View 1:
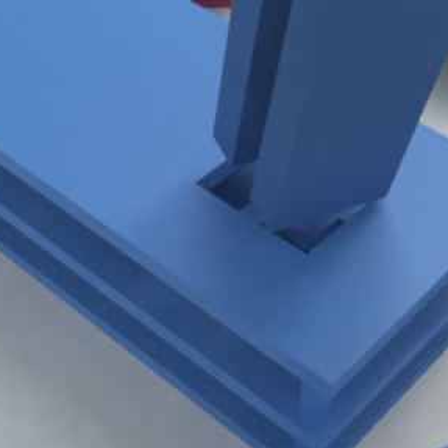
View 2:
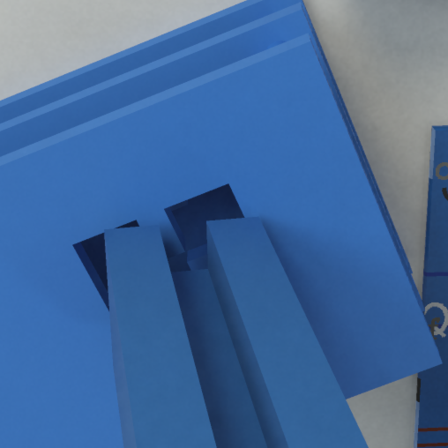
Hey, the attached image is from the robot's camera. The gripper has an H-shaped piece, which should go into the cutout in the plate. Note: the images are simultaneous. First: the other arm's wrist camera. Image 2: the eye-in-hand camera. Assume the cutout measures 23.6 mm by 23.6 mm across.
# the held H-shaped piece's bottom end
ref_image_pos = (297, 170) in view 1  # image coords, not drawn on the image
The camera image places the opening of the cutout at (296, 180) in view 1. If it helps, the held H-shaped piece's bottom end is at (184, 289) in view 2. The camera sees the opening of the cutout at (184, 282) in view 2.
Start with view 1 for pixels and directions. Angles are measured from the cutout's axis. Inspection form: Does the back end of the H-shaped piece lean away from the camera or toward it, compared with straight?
The back end leans 6° toward the camera.

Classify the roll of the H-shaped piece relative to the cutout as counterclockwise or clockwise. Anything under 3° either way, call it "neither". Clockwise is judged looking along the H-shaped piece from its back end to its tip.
clockwise
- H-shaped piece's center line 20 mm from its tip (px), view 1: (324, 73)
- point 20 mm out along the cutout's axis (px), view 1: (306, 75)
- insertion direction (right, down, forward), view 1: [-0.01, 0.58, 0.81]
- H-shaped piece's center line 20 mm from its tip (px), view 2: (203, 359)
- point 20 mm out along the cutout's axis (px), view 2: (181, 360)
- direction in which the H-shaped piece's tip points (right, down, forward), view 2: [-0.22, -0.36, 0.91]
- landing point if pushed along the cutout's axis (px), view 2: (184, 282)
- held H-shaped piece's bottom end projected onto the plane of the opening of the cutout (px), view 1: (296, 180)

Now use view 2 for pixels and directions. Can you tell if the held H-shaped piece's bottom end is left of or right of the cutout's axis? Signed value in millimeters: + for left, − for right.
0.0

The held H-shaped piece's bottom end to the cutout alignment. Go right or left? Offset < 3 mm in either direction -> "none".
none
